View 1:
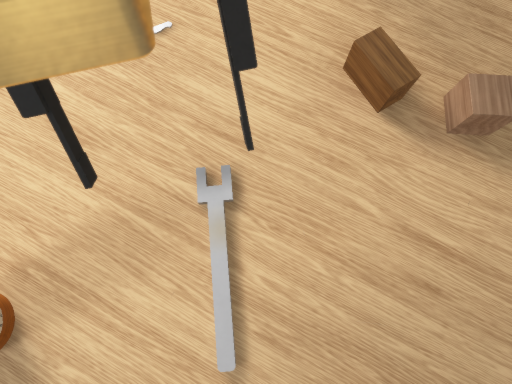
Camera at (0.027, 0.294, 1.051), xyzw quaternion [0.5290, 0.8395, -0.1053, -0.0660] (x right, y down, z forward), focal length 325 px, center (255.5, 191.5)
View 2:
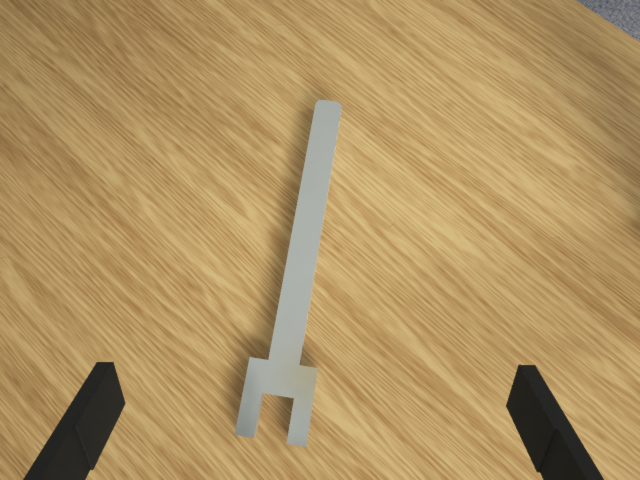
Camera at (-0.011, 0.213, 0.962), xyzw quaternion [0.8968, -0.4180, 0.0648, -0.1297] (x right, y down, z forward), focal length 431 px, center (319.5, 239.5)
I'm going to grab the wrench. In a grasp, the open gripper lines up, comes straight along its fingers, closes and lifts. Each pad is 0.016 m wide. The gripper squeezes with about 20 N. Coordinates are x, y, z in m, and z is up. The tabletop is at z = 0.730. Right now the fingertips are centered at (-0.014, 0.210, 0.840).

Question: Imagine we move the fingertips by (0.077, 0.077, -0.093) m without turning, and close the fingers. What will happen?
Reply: The fingers miss it, and close on air.
